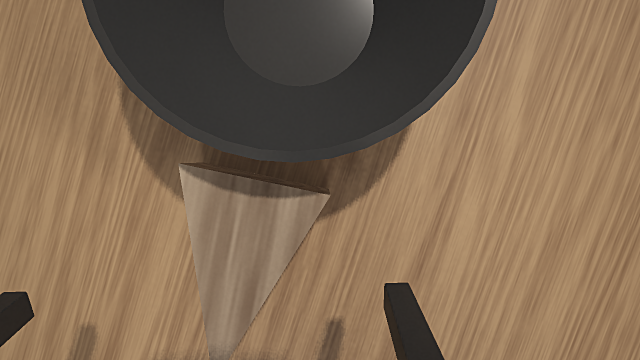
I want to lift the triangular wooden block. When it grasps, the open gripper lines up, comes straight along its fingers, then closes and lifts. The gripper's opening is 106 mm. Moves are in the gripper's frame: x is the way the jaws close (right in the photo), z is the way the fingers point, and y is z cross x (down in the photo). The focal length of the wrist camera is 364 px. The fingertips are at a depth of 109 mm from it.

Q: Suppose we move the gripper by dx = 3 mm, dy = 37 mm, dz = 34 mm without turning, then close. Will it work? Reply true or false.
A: true

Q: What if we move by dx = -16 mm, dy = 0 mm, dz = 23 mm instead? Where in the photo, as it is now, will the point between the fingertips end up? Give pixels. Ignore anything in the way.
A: [179, 260]

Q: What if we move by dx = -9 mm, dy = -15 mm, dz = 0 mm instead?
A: [170, 257]
